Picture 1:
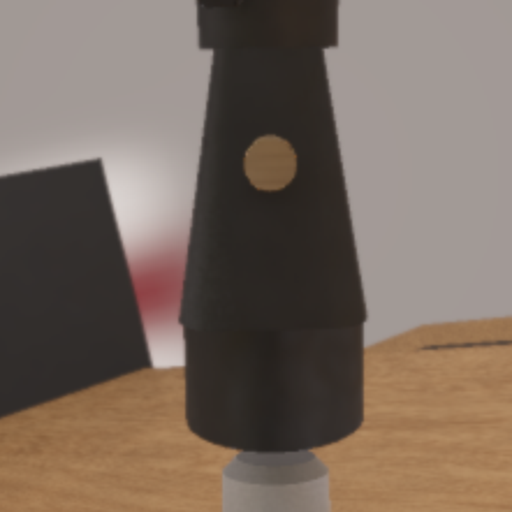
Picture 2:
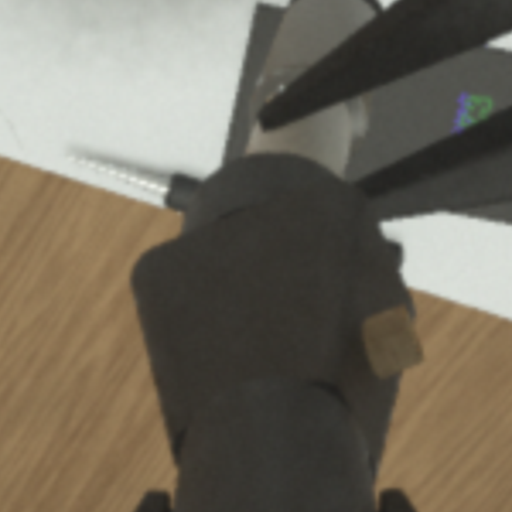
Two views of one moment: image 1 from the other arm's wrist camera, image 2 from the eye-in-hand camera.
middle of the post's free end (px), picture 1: (275, 455)
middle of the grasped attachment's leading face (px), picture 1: (274, 417)
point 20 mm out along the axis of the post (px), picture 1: (273, 316)
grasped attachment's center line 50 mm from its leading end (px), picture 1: (268, 69)
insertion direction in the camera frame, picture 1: [0.02, 1.00, -0.04]
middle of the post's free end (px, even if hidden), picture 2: (278, 219)
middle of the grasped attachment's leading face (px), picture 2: (273, 237)
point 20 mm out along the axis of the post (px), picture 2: (257, 292)
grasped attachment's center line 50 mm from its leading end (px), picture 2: (274, 446)
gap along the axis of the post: 5 mm
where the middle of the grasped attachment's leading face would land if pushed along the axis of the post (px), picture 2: (278, 219)
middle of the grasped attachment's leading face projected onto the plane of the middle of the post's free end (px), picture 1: (275, 455)
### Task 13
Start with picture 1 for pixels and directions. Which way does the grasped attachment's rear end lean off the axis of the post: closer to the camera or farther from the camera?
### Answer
closer
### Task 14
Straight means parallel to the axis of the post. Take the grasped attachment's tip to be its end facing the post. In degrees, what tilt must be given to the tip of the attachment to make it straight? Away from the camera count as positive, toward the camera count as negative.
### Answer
-9°
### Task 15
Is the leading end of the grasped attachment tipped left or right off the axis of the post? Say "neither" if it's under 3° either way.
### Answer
neither
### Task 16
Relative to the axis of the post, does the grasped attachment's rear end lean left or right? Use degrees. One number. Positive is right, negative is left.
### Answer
0
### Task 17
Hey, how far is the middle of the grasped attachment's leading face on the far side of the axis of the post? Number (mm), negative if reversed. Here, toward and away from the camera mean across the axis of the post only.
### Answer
0
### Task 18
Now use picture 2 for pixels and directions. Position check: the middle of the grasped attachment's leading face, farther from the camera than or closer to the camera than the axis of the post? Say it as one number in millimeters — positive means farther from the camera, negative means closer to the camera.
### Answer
0
